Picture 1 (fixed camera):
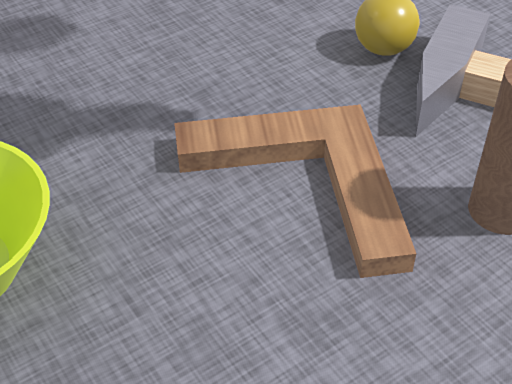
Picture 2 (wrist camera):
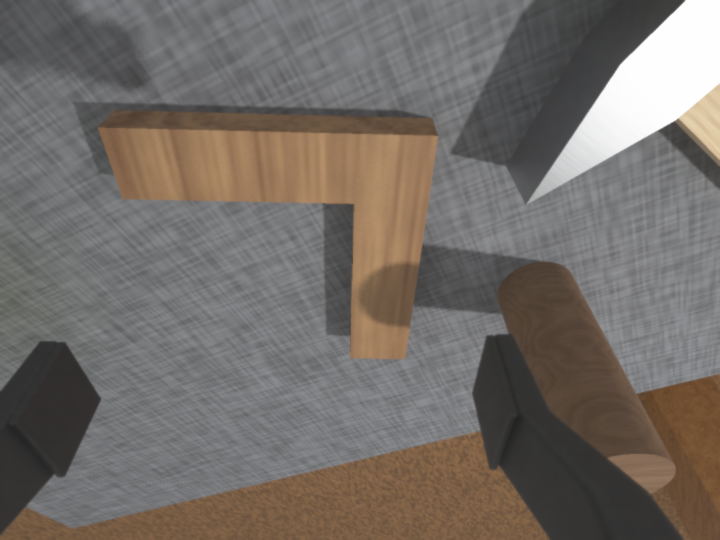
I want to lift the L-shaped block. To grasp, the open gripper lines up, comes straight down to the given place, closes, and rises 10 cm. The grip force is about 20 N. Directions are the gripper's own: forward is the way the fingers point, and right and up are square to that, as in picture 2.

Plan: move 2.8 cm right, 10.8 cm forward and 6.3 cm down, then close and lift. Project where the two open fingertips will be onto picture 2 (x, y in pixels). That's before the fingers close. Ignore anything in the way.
[297, 265] and [470, 263]

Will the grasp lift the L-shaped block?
Yes.
